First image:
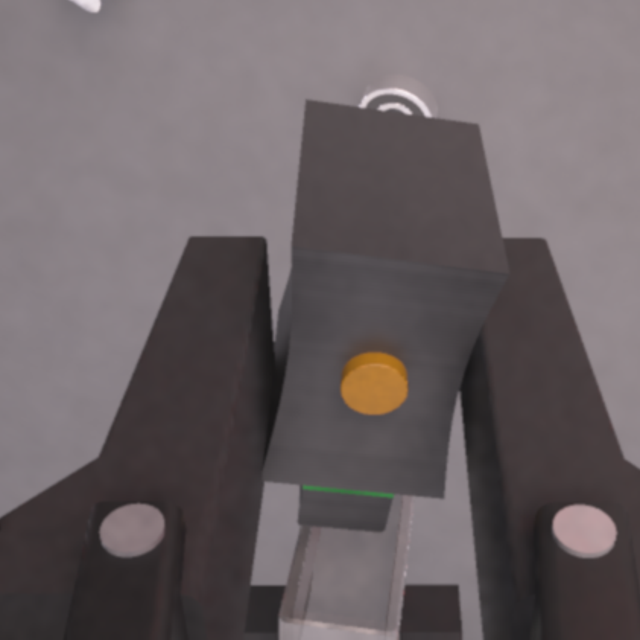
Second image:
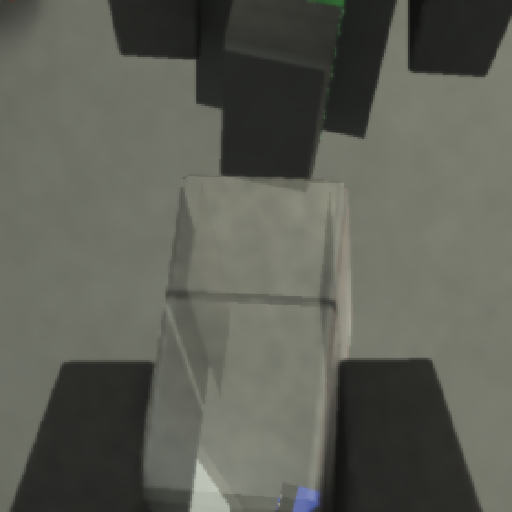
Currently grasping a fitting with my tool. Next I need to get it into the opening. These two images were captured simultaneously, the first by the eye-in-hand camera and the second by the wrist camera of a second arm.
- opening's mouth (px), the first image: (353,537)
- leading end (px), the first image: (341,458)
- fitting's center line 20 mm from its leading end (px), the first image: (365,337)
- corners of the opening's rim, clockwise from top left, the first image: (326,465), (405,475), (385,622), (293,609)
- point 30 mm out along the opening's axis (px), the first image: (365,366)
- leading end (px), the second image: (268,127)
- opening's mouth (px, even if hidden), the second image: (275,254)
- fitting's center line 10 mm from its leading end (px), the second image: (287,47)
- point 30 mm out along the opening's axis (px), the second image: (303,7)
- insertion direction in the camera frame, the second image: [-0.10, 0.94, -0.33]
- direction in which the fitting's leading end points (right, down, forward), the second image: [-0.20, 0.93, -0.31]
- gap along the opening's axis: 15 mm
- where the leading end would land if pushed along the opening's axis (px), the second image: (253,252)
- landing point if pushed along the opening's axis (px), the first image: (337,536)

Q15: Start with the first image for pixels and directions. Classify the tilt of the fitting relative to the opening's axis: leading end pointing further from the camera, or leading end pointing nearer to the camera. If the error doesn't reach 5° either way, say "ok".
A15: ok

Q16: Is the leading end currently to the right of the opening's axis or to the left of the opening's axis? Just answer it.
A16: left

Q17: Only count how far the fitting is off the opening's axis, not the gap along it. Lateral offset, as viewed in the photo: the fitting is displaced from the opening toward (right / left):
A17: Left

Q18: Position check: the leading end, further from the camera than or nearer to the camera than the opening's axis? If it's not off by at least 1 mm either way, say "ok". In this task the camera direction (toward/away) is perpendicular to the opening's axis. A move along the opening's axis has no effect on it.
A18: ok

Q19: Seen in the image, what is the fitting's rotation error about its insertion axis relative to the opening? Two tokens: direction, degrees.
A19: anticlockwise 8

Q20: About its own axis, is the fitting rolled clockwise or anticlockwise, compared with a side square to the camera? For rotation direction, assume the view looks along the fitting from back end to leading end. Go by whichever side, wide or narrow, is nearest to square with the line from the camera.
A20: anticlockwise

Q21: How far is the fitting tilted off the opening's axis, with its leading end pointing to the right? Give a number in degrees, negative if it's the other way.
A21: -6

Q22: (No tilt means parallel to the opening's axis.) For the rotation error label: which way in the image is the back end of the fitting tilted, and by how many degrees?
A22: Right, 6°

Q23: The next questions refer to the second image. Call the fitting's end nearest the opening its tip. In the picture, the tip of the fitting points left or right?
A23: left

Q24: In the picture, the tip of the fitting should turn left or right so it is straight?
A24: right
